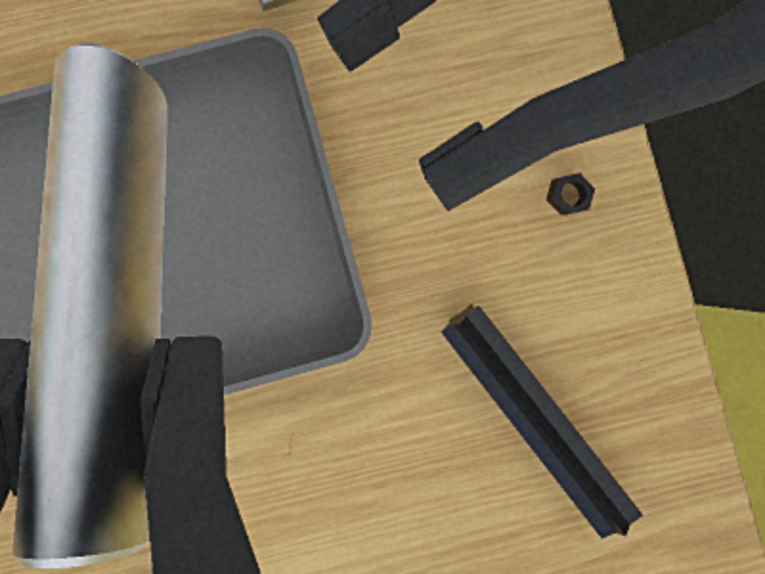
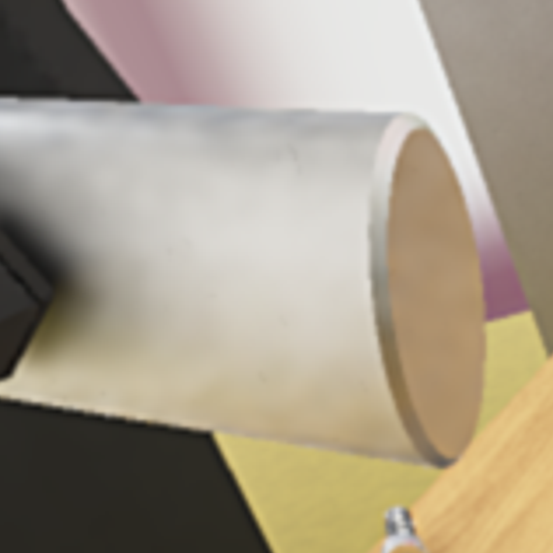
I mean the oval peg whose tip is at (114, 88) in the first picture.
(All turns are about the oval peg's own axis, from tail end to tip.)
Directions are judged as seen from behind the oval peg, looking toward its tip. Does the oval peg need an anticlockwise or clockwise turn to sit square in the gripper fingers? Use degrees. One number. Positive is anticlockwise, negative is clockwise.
-6.0
